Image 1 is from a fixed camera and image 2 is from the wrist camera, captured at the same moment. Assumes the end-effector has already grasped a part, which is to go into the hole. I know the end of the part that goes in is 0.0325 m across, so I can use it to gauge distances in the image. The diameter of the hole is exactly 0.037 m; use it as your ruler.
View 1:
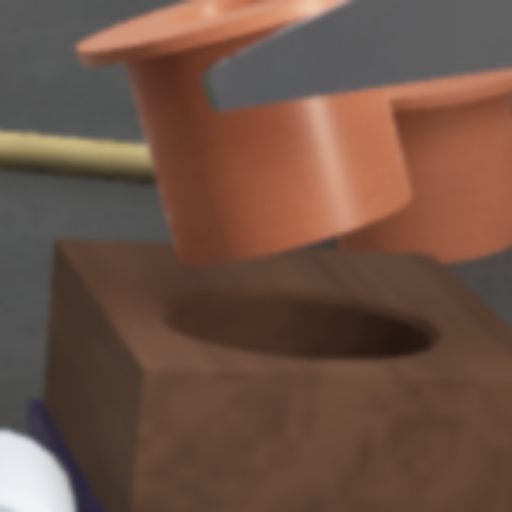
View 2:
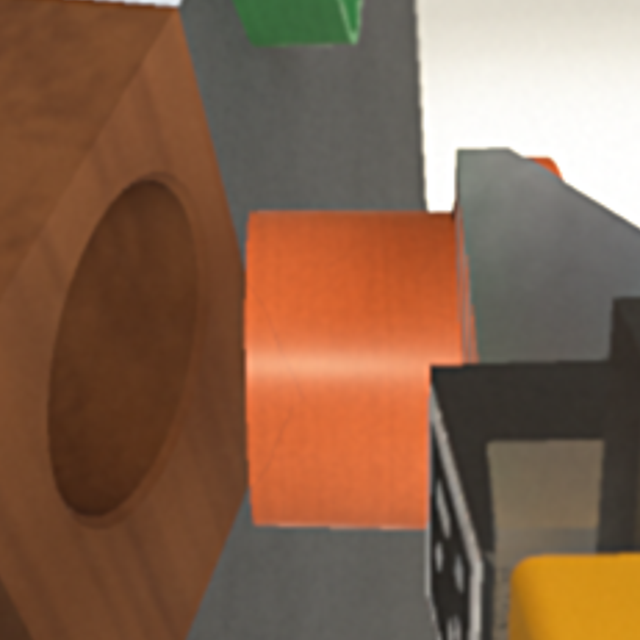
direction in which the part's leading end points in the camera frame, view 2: [-0.99, 0.02, 0.16]
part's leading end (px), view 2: (253, 364)
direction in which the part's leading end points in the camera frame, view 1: [0.27, 0.92, 0.28]
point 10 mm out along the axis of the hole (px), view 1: (304, 250)
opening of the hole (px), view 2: (137, 348)
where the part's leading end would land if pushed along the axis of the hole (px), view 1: (285, 321)
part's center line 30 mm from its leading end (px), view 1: (237, 7)
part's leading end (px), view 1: (294, 227)
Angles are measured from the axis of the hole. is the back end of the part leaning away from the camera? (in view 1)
yes
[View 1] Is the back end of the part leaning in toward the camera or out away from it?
away
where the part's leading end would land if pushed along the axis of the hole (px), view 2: (144, 341)
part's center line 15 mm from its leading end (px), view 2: (398, 366)
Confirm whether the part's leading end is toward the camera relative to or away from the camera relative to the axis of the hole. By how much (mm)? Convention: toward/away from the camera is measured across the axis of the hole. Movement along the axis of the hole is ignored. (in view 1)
away, 0.2 mm
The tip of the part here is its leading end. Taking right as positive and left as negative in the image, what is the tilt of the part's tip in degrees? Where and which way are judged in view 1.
20°
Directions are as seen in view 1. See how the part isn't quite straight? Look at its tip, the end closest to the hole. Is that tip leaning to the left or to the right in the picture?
Right
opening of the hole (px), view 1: (297, 323)
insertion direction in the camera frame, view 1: [-0.08, 0.93, 0.36]
